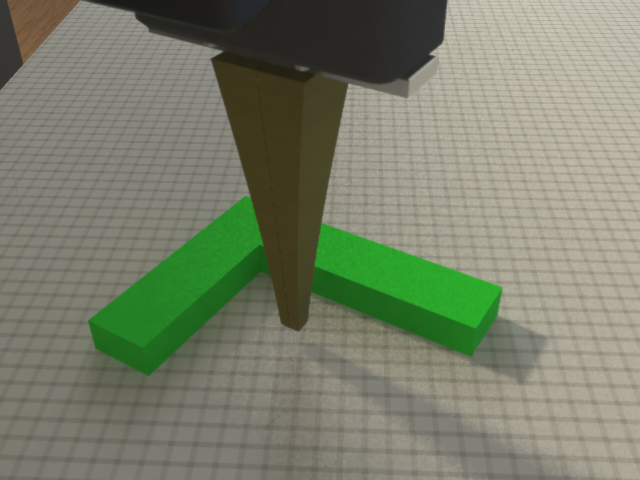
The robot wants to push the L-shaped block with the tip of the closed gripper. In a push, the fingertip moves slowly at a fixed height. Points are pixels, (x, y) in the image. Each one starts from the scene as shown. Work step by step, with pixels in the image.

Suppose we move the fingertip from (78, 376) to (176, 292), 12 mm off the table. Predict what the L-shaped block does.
Center of mass: (288, 277)
Looking along the push, its line passes 33 mm left of the center of mass.
Pushing on the left turns it clockwise.
Answer: It slides, and turns clockwise by about 10° (seen from above).

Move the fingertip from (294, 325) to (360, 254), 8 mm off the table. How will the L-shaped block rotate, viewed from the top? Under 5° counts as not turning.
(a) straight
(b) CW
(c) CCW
Center of mass: (288, 277)
Looking along the push, its line passes 19 mm right of the center of mass.
Pushing on the right turns it counterclockwise.
Answer: c

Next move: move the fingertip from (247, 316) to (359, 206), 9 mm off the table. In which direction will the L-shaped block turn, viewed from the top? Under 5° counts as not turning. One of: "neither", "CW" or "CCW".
Center of mass: (288, 277)
Looking along the push, its line passes 1 mm right of the center of mass.
That leaves almost no lever to turn it.
Answer: neither

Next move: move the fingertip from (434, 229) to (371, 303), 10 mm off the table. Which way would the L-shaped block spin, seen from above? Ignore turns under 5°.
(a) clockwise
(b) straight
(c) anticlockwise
Center of mass: (288, 277)
Looking along the push, its line passes 42 mm left of the center of mass.
Pushing on the left turns it clockwise.
Answer: a

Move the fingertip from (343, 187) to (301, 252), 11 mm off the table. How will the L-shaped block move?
Center of mass: (288, 277)
The line of the push goes through the center of mass.
That leaves almost no lever to turn it.
Answer: It slides along with almost no turn.

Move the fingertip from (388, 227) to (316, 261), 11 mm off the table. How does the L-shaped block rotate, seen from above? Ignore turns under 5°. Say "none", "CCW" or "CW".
Center of mass: (288, 277)
Looking along the push, its line passes 2 mm left of the center of mass.
That leaves almost no lever to turn it.
Answer: none

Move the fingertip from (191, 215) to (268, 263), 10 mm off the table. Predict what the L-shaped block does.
Center of mass: (288, 277)
The line of the push goes through the center of mass.
That leaves almost no lever to turn it.
Answer: It slides along with almost no turn.

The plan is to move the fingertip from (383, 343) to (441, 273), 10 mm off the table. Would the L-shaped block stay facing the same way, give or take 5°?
Center of mass: (288, 277)
Looking along the push, its line passes 58 mm right of the center of mass.
Pushing on the right turns it counterclockwise.
Answer: No
